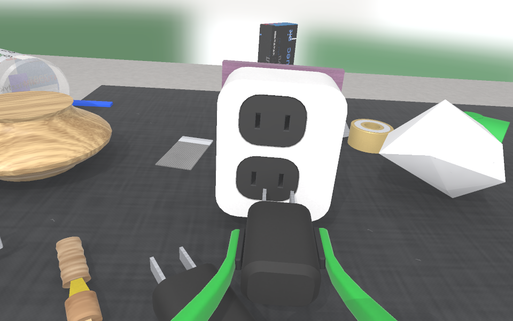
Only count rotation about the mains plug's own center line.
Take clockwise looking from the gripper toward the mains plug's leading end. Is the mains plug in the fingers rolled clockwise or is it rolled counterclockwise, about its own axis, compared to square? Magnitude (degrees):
7° clockwise

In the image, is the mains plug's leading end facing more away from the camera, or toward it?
away
